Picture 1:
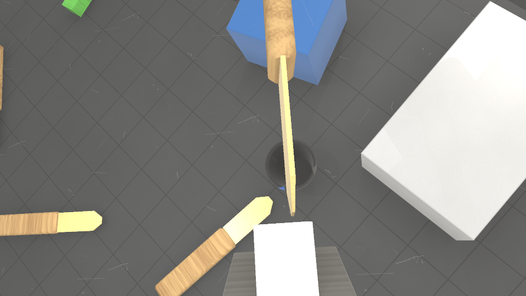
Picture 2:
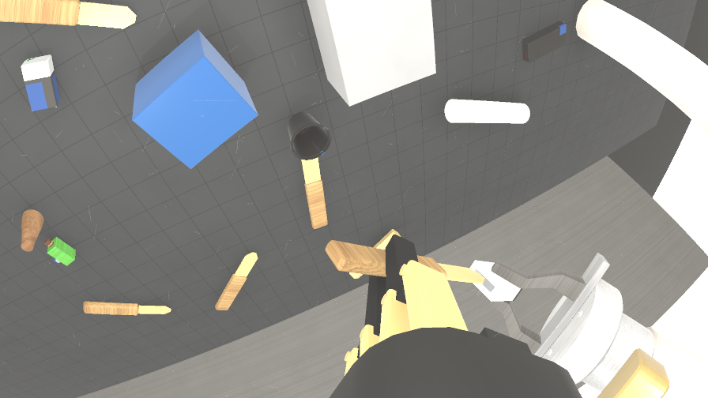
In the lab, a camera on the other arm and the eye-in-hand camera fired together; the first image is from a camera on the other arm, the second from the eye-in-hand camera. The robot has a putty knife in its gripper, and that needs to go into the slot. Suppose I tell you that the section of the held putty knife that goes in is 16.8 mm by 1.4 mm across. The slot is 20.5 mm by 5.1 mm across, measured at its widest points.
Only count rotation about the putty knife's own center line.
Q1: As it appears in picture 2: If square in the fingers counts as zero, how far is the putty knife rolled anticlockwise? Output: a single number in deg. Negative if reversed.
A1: 4.0
